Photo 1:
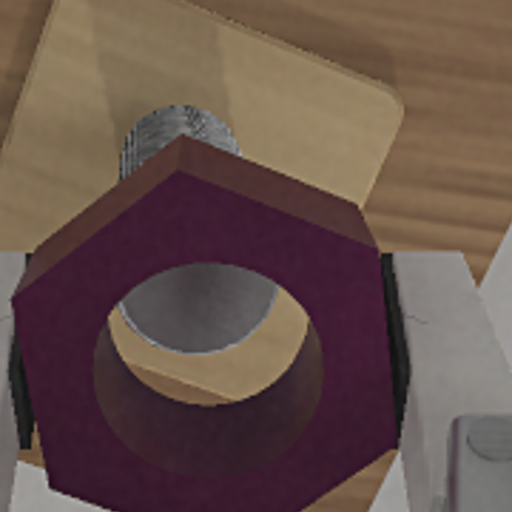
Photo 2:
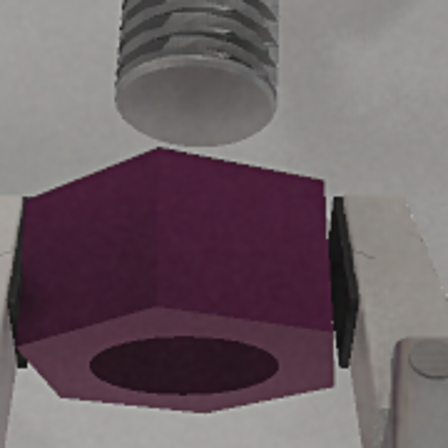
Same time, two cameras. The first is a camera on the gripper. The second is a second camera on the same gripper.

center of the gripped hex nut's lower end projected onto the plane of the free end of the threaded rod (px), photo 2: (190, 112)
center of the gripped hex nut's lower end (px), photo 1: (208, 312)
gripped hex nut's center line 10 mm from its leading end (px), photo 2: (184, 307)
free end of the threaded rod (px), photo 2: (195, 109)
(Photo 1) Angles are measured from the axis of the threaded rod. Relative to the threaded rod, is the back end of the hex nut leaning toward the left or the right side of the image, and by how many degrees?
Toward the left side, 3 degrees
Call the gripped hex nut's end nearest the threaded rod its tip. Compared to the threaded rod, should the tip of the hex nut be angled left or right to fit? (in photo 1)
Left.
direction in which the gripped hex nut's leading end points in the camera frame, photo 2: [0.00, -0.92, 0.39]
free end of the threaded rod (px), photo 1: (197, 278)
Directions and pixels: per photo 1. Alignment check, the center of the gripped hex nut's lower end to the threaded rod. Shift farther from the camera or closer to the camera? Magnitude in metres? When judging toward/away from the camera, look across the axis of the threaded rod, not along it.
0.0008 m farther
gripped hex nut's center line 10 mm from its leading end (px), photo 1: (208, 346)
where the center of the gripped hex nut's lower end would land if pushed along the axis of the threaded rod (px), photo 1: (201, 271)
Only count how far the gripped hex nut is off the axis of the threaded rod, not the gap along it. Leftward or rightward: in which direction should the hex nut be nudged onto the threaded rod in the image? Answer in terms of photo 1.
Leftward
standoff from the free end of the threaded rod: 0.0149 m
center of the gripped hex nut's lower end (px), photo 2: (184, 225)
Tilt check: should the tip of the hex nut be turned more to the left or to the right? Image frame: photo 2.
right
